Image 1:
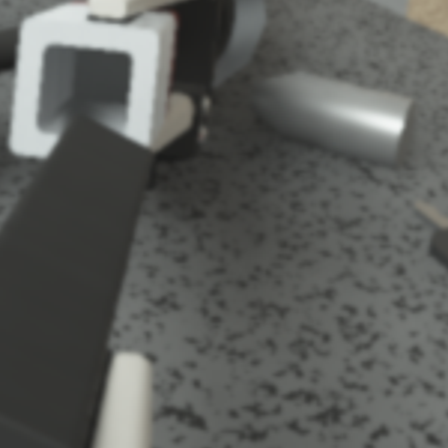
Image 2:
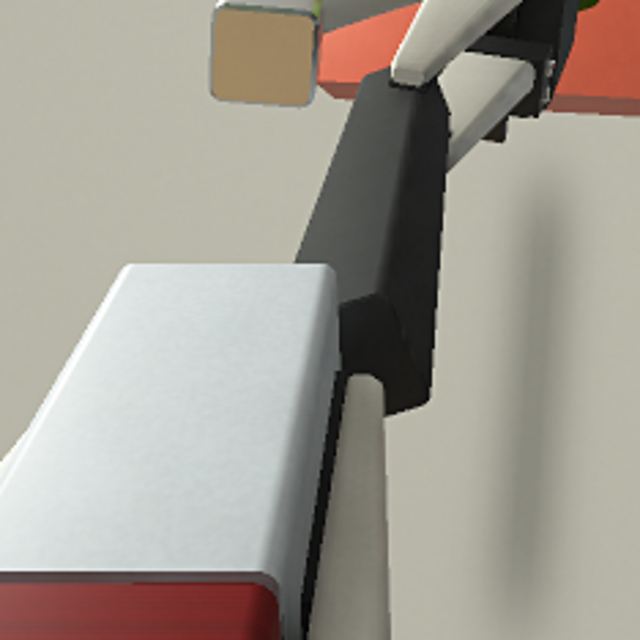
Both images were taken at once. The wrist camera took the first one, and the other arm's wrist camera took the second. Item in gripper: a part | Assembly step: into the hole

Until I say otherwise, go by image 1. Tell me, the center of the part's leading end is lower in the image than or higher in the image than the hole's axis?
lower

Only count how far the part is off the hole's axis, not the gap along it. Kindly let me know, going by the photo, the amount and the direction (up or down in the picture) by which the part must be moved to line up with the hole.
Up, 13 mm

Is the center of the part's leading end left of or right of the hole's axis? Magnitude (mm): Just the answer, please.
right, 2 mm

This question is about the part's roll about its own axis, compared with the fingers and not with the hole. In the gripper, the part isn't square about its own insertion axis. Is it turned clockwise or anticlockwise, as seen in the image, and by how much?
clockwise, 26°

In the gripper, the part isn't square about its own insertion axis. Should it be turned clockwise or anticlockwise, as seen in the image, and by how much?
anticlockwise, 26°

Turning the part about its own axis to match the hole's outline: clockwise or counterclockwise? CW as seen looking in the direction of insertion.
counterclockwise

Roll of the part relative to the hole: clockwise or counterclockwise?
clockwise

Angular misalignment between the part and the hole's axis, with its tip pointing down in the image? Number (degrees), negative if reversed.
-3

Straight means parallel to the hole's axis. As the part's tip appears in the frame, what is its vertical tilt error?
Tip tilted up

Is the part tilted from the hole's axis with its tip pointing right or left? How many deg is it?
left, 1 degree

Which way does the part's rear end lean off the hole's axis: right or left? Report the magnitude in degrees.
right, 1 degree
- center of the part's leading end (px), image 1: (96, 170)
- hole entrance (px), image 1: (84, 92)
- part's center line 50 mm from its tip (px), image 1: (47, 281)
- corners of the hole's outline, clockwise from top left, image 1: (43, 41), (134, 51), (125, 142), (34, 132)
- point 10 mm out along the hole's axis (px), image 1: (75, 101)
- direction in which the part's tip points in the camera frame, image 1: [-0.01, -0.08, 1.00]
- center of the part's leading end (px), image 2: (348, 367)
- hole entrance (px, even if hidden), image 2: (234, 358)
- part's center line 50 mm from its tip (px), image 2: (387, 186)
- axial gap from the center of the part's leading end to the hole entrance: 3 mm
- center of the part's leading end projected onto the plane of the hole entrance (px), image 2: (346, 386)
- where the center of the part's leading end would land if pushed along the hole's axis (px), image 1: (98, 166)

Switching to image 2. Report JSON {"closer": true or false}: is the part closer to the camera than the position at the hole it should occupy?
{"closer": false}

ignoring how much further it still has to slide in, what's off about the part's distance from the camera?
it's too far
